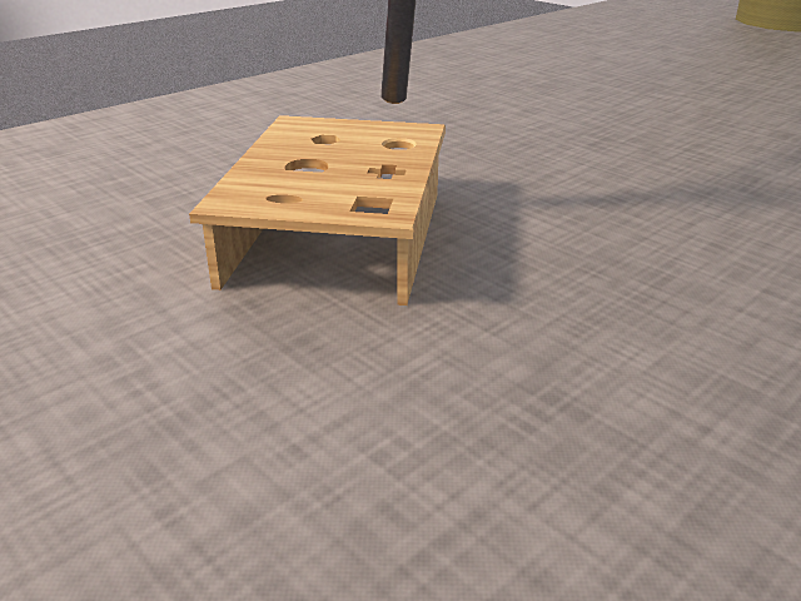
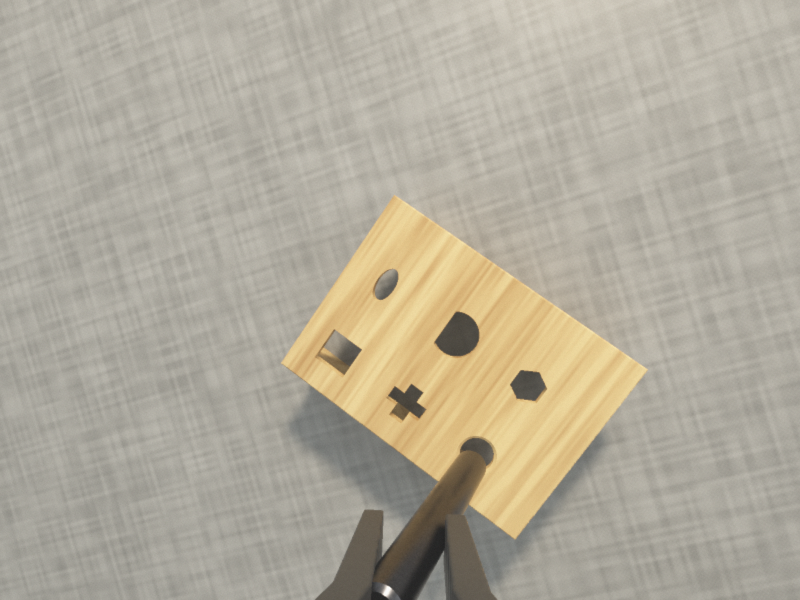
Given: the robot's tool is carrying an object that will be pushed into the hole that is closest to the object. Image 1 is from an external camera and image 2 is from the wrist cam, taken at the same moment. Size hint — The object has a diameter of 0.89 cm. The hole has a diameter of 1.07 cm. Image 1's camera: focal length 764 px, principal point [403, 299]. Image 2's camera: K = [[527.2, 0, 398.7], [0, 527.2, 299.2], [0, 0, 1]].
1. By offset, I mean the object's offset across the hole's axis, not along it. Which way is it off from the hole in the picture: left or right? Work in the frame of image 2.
Left
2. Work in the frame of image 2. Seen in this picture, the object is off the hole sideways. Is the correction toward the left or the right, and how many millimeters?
Toward the right, 1.4 mm
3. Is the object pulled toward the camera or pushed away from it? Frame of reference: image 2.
pulled
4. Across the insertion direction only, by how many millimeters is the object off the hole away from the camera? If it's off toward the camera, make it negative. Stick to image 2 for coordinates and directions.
-2.8 mm
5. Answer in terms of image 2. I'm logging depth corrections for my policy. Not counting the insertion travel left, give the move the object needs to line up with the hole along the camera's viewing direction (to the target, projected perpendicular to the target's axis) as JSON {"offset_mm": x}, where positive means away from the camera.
{"offset_mm": 2.8}
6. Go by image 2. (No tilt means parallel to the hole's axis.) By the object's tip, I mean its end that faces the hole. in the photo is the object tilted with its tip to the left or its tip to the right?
right
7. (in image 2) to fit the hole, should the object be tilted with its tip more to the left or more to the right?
left
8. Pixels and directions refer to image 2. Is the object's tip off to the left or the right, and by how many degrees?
The right, 10.7°
